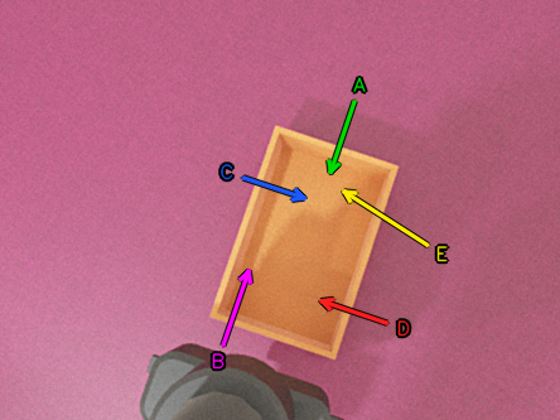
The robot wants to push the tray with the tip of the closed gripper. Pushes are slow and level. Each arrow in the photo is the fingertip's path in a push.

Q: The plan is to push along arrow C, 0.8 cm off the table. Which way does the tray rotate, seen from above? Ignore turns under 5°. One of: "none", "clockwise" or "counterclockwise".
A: clockwise
